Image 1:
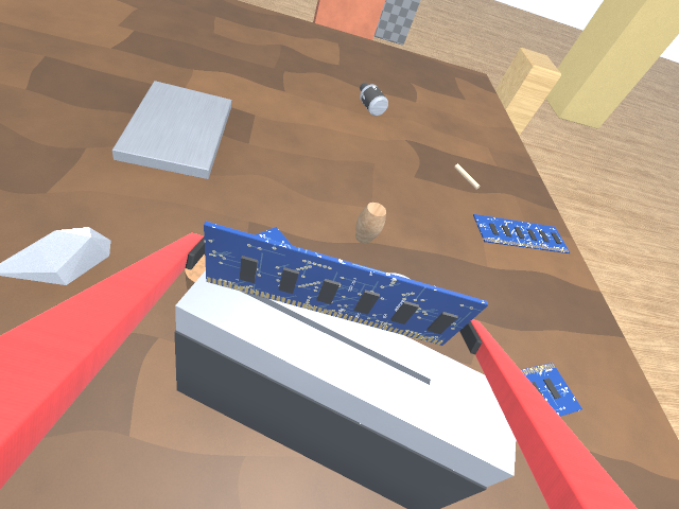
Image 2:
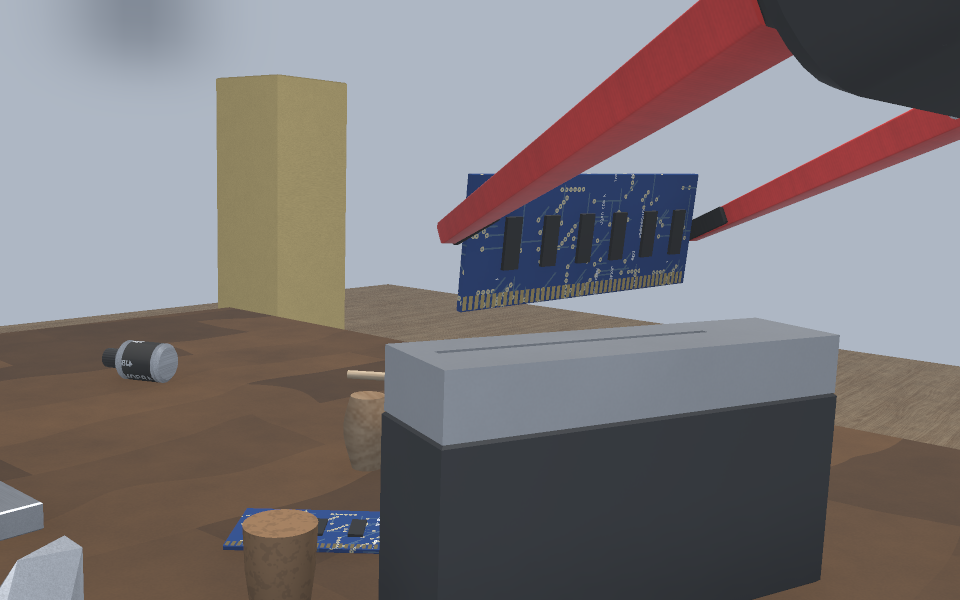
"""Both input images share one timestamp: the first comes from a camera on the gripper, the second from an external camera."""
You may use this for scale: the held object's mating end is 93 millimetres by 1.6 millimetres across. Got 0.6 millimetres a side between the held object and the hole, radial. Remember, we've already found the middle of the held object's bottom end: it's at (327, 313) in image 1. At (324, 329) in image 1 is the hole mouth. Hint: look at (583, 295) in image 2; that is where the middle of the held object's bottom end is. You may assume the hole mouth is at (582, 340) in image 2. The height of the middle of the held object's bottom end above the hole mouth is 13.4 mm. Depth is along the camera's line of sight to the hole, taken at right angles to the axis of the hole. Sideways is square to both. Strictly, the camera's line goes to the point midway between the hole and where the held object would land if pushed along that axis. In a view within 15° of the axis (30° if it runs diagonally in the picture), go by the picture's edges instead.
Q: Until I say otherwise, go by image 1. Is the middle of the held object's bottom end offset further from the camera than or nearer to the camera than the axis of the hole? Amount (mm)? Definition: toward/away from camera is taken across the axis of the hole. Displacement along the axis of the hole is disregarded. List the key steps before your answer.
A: Image 1: bottom at (327, 313), hole at (324, 329)
Image 2: bottom at (583, 295), hole at (582, 340)
Let g be the gap along the axis, d the offset away from image 1's camera, and s the offset to the right in image 1
s ≈ -1.7 mm
In image 1 it looks 6.1 mm out along the axis: 0.55 g + 0.84 d + 0.01 s = 6.1
In image 2 it looks 12.8 mm out along the axis: 0.98 g + 0.14 d + 0.11 s = 12.8
Solving: g = 13.5 mm, d = -1.5 mm
Answer: 1.5 mm nearer
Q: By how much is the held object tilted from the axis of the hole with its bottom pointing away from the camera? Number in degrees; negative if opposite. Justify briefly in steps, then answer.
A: Bottom at (327, 313)
30 mm back along its center line: (347, 271)
If it were straight, that would be at (350, 264)
The difference has a component of 7.4 px nearer to the camera
At about 2.28 px/mm, that's 7.4 / 2.28 = 3.2 mm
Its back end leans asin(3.2 / 30) = 6° that way, so its bottom points further from the camera
Answer: 6
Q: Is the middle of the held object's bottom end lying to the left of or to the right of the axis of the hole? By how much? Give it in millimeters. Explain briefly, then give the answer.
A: Bottom at (327, 313), hole at (324, 329)
Gap along the axis ≈ 13.4 mm
Pushed straight in, it lands at (319, 330)
Its miss has a component of 4.3 px to the left
Scale that way ≈ 2.47 px/mm
Offset = 4.3 / 2.47 = 1.7 mm
Answer: 1.7 mm left
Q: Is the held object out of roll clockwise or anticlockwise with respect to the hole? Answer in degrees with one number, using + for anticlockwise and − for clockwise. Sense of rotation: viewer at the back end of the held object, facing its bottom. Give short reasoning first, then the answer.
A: Across its bottom, its midline runs from (213, 282) to (436, 342)
Matched to the hole, that would run from (224, 262) to (433, 365)
So it's rolled about 13° anticlockwise
Answer: 13
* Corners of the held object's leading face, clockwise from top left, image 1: (214, 280), (436, 340), (436, 344), (212, 283)
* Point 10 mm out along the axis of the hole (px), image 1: (331, 317)
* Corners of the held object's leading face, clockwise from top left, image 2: (463, 310), (674, 282), (678, 283), (467, 311)
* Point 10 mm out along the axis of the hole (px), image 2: (584, 306)
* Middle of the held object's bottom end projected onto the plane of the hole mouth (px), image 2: (580, 342)
